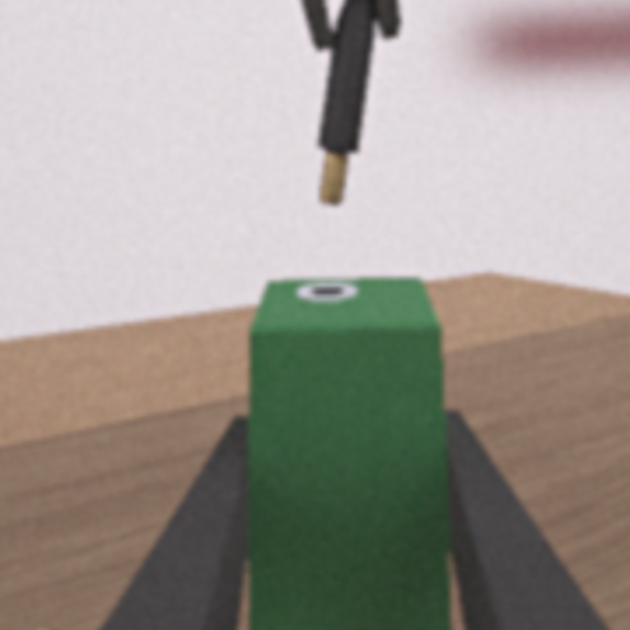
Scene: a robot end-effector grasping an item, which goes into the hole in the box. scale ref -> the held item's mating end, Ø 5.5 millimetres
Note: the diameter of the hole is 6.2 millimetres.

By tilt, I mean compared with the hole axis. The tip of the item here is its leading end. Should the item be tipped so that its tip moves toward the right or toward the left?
Its tip should move toward the right.
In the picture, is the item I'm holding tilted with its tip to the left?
Yes
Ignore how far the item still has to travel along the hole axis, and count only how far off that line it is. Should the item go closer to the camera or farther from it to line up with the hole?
Closer
